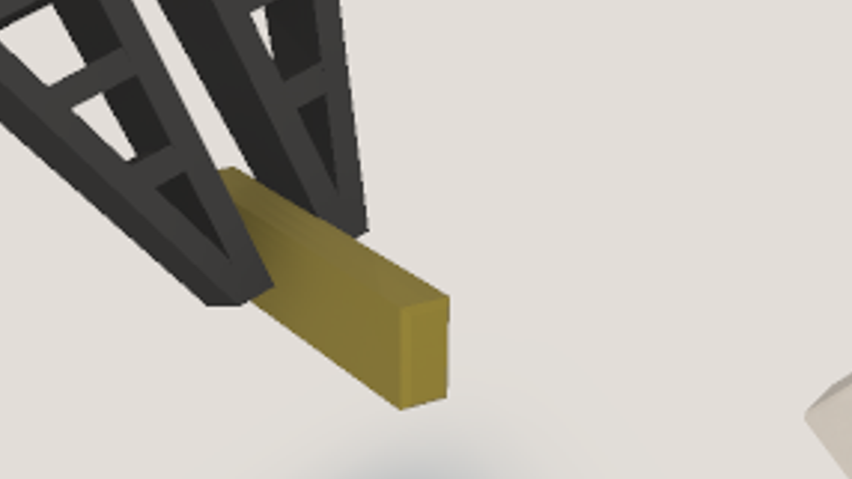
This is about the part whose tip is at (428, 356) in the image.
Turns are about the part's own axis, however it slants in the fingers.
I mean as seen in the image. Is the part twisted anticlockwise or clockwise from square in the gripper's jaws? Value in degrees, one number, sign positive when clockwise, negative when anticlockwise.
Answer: 18
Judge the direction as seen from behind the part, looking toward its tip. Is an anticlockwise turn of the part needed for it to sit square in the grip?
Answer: no
